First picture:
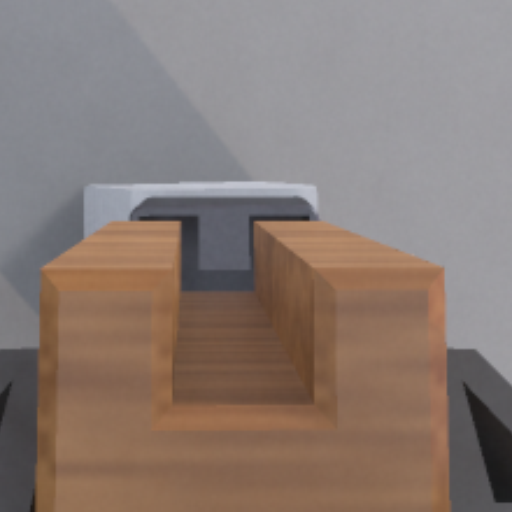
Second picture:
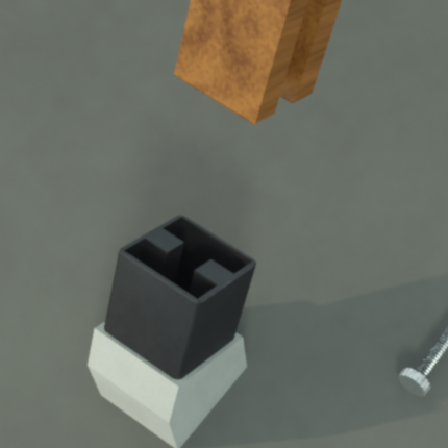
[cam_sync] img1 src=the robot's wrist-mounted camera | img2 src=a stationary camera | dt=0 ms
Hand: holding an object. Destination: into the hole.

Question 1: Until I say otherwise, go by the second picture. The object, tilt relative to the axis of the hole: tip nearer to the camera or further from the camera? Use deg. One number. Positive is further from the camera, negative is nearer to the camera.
+2
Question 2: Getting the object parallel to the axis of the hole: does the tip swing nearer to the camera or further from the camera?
Nearer
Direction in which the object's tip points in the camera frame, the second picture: [-0.26, 0.74, 0.62]
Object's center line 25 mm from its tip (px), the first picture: (221, 354)
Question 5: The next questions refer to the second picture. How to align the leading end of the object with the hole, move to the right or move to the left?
Left
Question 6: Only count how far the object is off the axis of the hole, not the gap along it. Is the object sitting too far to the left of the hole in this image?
No
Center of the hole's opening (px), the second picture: (189, 255)
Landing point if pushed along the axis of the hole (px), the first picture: (219, 283)
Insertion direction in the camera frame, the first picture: [-0.01, 0.15, 0.99]
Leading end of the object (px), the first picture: (217, 329)
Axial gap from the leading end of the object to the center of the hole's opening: 52 mm
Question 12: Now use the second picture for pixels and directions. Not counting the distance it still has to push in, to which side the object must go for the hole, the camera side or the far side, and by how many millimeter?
To the far side, 1 mm.
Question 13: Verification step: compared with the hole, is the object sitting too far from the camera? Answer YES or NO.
NO
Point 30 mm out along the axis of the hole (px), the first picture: (224, 329)
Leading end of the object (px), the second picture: (243, 88)
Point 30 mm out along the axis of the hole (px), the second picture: (212, 162)
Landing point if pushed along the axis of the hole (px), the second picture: (199, 260)
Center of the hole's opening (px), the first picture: (224, 303)
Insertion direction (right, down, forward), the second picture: [-0.25, 0.76, 0.60]
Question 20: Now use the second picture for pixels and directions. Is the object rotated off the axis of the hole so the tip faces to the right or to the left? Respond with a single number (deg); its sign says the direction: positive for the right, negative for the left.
-1
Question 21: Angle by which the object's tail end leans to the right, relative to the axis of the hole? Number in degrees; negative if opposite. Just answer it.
+1
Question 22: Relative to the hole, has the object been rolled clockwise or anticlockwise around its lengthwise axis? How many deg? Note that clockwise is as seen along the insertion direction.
0°
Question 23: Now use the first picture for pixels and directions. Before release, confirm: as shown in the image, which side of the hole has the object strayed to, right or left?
Left
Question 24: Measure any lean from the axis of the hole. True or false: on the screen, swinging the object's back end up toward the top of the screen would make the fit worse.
True
